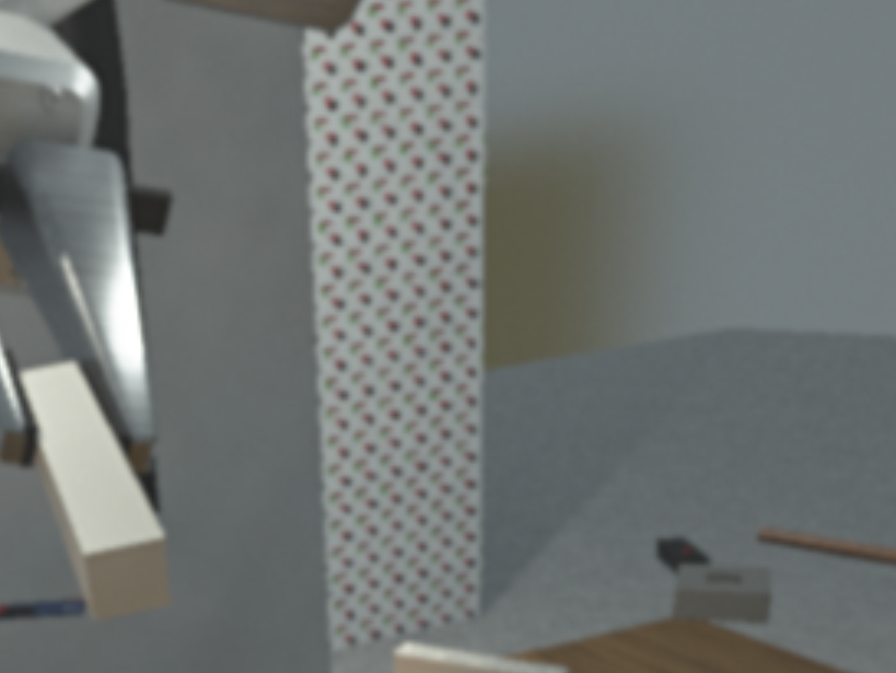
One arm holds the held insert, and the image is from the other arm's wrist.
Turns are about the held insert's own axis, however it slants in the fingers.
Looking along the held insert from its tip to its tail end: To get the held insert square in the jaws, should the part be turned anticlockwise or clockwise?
Clockwise
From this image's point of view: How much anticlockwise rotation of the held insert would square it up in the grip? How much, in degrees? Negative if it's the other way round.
-18
